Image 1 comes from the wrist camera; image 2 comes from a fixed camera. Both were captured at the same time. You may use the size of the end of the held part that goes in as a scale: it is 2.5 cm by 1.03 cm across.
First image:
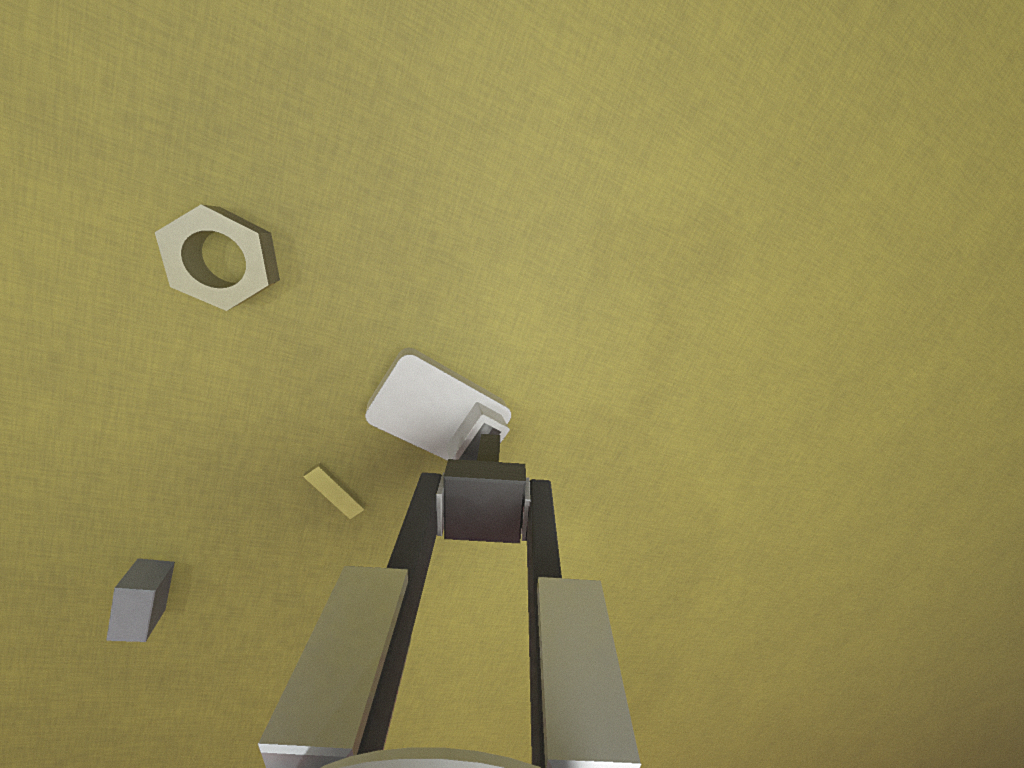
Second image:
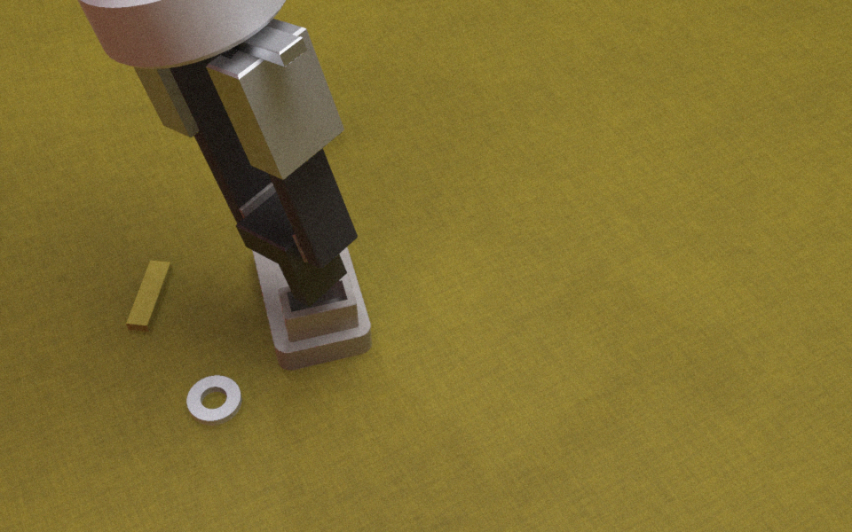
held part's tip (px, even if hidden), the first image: (490, 453)
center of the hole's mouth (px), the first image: (479, 446)
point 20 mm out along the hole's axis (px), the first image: (486, 464)
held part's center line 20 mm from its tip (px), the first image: (487, 475)
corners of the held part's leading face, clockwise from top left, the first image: (483, 434), (498, 435), (496, 470), (482, 469)
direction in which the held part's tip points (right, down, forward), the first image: [0.02, -0.40, 0.92]
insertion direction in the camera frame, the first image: [-0.25, -0.35, 0.90]
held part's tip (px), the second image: (322, 287)
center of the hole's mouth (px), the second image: (317, 295)
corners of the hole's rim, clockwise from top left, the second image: (286, 292), (342, 280), (347, 299), (291, 312)
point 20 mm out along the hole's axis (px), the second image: (312, 269)
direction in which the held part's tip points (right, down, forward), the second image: [0.25, 0.71, 0.66]
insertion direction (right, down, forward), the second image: [0.01, 0.63, 0.78]
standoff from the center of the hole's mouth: 9 mm
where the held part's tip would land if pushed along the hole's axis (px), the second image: (323, 299)
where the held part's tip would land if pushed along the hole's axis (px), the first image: (486, 444)
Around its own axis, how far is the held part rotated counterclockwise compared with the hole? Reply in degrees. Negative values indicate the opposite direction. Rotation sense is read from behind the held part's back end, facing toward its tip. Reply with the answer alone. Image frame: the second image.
+32
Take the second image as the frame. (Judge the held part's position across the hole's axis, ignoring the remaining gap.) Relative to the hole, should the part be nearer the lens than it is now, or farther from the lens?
Farther
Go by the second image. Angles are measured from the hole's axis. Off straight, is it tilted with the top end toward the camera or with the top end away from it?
Top away
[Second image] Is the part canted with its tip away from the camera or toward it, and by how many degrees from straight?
Tip toward the camera, 10°
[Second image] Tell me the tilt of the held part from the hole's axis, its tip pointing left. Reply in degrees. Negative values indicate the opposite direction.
-12
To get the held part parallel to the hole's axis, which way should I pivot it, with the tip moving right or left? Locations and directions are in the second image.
left
